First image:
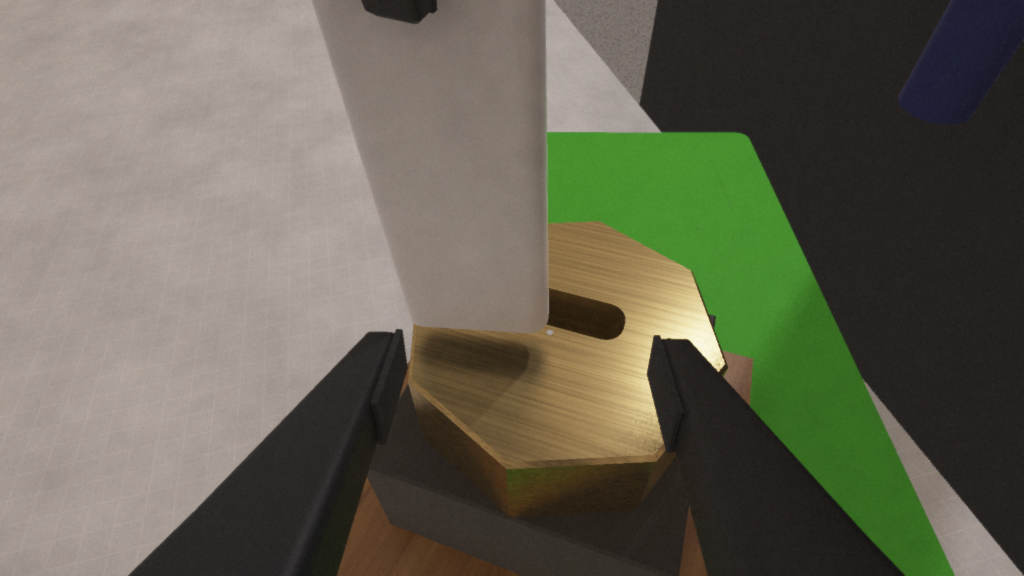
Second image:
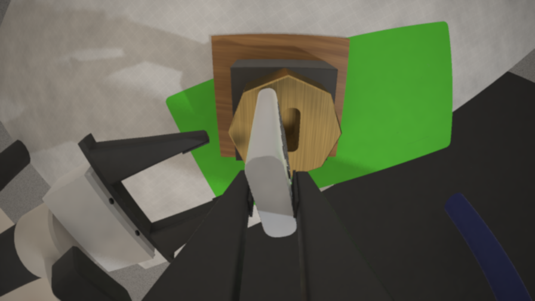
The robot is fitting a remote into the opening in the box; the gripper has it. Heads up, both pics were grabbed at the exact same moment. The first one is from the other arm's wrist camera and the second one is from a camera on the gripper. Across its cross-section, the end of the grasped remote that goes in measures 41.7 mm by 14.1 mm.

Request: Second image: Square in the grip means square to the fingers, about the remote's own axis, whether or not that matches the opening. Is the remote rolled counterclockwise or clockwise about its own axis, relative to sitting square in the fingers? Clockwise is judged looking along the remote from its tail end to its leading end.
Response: Counterclockwise
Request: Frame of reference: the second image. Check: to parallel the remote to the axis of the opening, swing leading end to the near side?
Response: Yes
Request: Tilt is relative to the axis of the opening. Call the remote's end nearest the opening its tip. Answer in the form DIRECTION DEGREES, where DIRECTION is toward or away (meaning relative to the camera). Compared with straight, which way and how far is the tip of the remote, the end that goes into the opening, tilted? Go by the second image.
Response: away 3
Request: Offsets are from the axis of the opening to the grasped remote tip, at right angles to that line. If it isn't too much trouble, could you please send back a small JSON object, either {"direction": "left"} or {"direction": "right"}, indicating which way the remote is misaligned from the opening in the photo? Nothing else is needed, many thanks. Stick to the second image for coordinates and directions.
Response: {"direction": "left"}
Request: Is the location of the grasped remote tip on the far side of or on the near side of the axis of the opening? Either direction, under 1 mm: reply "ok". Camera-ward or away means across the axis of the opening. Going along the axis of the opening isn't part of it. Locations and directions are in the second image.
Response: Near side
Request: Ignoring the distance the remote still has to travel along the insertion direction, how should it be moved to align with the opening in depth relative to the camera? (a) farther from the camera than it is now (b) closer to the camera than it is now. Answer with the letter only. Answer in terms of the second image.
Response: a
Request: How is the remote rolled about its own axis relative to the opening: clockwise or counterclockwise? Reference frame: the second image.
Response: Counterclockwise
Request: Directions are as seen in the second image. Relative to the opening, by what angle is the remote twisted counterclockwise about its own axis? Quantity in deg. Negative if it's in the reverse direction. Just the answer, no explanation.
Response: 13
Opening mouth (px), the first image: (559, 308)
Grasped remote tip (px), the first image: (478, 311)
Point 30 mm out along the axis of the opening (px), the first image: (564, 241)
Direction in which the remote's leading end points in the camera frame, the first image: [0.06, 0.67, 0.74]
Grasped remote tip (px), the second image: (271, 113)
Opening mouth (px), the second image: (291, 130)
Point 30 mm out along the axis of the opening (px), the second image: (294, 147)
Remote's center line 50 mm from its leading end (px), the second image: (271, 139)
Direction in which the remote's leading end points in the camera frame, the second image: [0.01, -0.46, 0.89]
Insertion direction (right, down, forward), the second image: [0.00, -0.50, 0.87]
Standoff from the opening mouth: 10.9 mm
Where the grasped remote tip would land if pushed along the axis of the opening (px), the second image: (271, 108)
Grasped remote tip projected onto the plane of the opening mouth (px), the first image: (480, 333)
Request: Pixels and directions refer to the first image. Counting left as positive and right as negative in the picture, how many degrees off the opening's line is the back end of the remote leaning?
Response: 3°
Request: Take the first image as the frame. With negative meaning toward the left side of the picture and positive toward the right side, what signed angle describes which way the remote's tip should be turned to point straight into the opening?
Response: -3°
